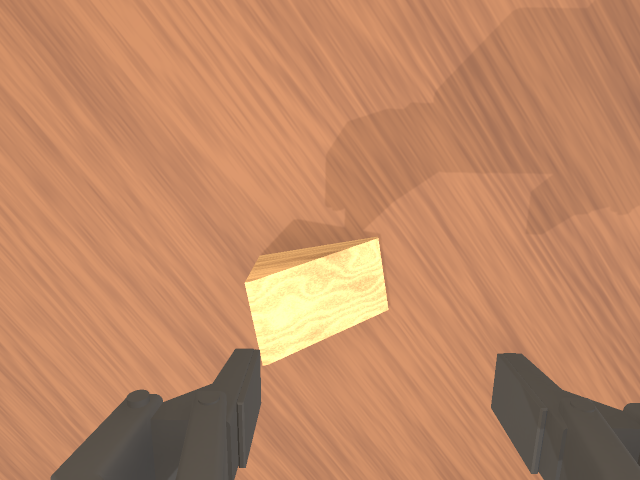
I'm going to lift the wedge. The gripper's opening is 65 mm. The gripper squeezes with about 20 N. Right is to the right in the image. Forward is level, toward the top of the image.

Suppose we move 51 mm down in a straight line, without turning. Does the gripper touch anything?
Yes.
